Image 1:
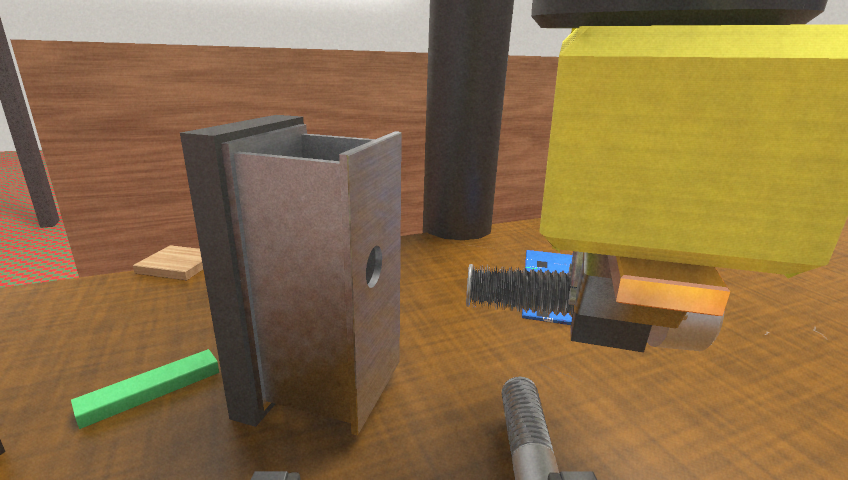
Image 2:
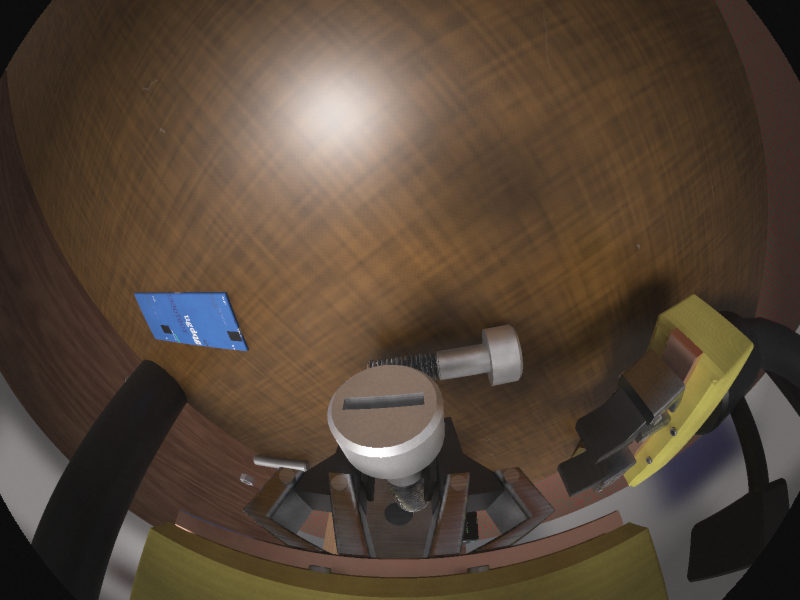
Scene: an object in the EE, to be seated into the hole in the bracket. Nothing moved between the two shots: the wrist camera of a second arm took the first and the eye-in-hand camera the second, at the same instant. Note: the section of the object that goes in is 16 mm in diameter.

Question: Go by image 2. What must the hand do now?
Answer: Swing the object's back end 9 deg right, pivoting on its tip. Shift the object 6.0 mm left and 2.0 mm toward the top of the picture. Then guide it straight in.
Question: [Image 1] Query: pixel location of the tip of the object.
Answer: (467, 285)
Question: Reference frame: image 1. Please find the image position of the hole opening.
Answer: (374, 266)
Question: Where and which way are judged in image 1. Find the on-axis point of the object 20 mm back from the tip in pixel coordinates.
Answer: (524, 290)
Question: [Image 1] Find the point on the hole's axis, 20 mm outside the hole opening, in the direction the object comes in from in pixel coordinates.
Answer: (423, 274)
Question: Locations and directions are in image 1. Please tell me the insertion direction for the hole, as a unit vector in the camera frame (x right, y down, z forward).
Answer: [-0.96, -0.13, 0.26]
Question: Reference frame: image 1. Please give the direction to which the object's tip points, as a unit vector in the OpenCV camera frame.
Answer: [-0.99, -0.07, 0.12]
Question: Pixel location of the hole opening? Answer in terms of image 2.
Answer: (398, 513)
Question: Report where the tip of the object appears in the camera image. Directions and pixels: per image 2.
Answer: (413, 497)
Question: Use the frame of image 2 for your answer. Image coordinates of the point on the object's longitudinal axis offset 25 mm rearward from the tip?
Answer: (407, 479)
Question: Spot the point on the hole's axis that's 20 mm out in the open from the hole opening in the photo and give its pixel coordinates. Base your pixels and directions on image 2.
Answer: (399, 504)
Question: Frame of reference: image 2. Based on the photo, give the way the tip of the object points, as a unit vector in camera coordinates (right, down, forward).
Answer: [0.14, 0.87, 0.47]
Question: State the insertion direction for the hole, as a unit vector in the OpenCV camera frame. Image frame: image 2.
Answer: [-0.02, 0.88, 0.48]
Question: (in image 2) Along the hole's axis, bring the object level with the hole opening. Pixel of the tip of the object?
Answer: (409, 516)
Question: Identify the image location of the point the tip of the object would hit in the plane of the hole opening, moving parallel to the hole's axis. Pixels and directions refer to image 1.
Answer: (368, 269)
